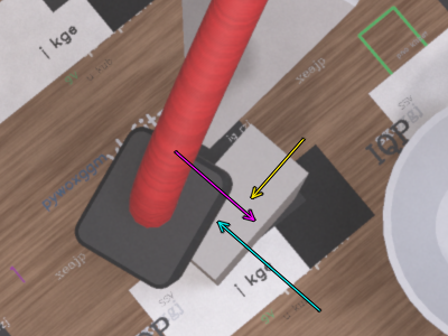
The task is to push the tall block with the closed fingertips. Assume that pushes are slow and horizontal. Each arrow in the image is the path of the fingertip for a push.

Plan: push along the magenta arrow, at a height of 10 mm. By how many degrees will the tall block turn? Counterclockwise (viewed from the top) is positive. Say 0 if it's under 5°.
-50
